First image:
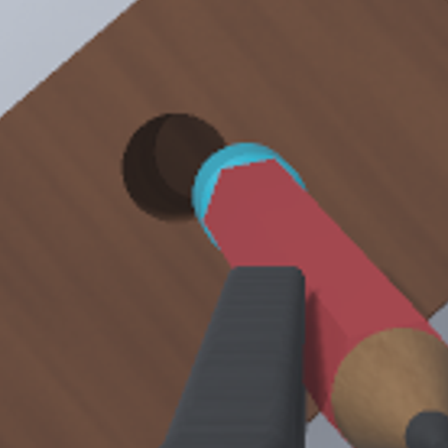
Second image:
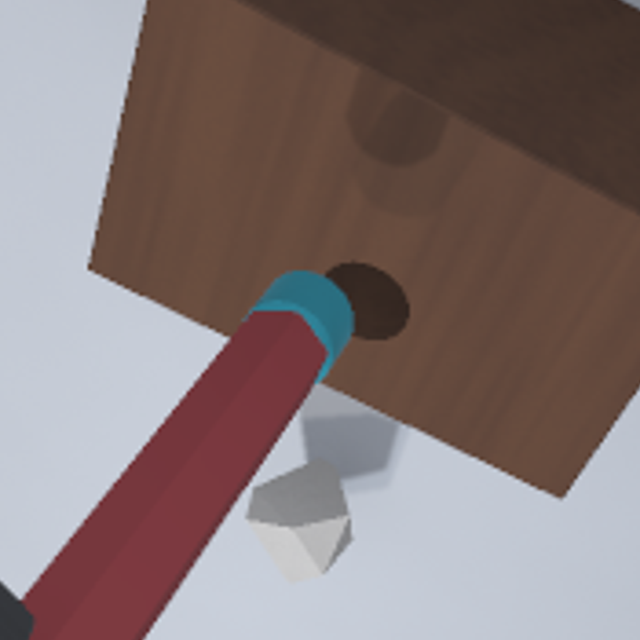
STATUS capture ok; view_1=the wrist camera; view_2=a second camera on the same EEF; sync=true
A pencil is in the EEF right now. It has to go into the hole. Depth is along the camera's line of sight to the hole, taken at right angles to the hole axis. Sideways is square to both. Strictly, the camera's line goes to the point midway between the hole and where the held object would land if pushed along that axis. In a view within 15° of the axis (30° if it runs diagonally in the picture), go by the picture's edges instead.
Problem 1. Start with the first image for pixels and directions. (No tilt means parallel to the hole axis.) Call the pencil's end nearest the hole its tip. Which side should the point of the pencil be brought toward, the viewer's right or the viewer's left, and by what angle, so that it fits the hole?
The viewer's right, 10°
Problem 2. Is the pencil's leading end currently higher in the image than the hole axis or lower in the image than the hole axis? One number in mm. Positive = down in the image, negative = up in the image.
1.7
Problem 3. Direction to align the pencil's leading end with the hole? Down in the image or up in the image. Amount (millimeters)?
up, 1.7 mm
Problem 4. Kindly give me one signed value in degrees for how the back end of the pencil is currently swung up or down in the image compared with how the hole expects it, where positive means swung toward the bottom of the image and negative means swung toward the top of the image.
+5°
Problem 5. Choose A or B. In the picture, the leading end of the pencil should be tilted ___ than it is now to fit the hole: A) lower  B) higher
A
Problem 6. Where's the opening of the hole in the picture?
(176, 167)
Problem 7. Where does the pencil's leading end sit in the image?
(244, 193)
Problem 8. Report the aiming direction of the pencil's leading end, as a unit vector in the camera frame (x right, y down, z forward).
[-0.18, -0.08, 0.98]
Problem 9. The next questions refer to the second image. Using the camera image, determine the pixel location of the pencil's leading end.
(312, 310)
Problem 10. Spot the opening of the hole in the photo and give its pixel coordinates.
(364, 302)
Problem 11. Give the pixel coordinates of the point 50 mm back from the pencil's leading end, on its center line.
(100, 599)
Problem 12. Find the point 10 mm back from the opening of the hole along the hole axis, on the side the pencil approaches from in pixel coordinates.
(336, 360)
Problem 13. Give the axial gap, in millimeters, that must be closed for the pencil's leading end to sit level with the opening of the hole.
11.1 mm
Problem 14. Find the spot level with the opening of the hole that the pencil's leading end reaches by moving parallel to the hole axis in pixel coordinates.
(345, 246)
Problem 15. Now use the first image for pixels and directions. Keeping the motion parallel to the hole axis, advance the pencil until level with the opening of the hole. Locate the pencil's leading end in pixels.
(250, 185)
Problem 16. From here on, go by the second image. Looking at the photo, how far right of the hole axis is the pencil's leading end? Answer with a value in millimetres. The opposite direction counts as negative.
-4.4
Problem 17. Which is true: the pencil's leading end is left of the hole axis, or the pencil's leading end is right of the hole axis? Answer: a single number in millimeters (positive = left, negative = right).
4.4
